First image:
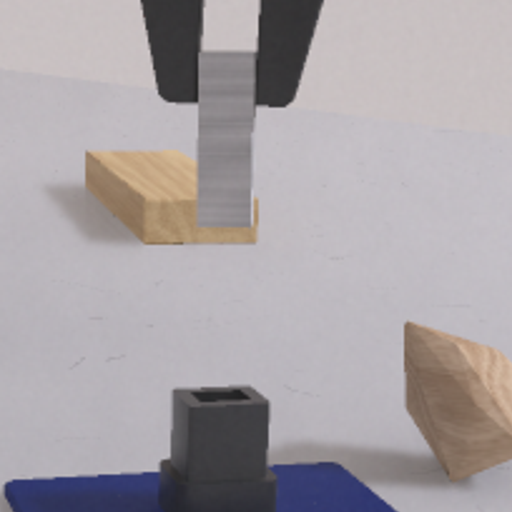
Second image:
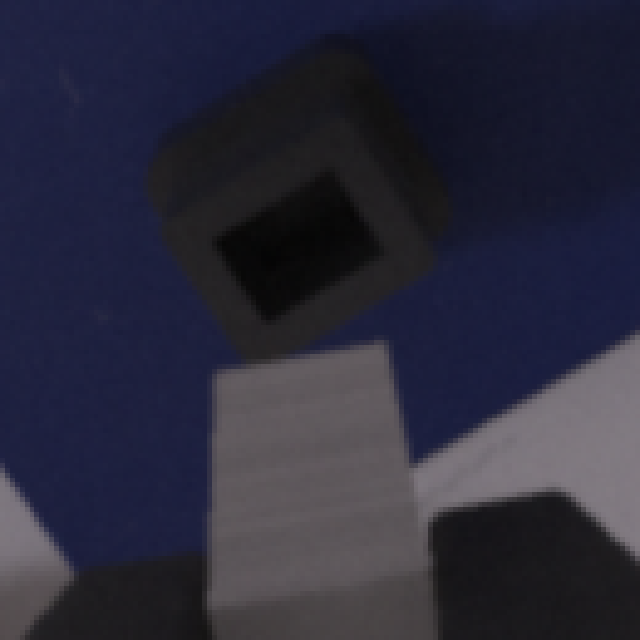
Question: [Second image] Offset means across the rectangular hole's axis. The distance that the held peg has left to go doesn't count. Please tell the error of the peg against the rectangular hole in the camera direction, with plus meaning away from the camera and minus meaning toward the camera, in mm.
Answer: +1 mm
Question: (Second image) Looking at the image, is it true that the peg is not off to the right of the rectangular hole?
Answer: No
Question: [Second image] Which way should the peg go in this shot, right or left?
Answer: It should go left.
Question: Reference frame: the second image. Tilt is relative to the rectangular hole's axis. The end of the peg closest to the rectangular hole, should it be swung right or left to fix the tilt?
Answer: It should be swung right.
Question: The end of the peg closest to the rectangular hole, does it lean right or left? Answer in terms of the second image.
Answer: It leans left.
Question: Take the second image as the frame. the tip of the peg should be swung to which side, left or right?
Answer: right
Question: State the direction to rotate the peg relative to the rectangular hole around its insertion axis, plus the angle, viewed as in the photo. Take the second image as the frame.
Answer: counterclockwise, 21°
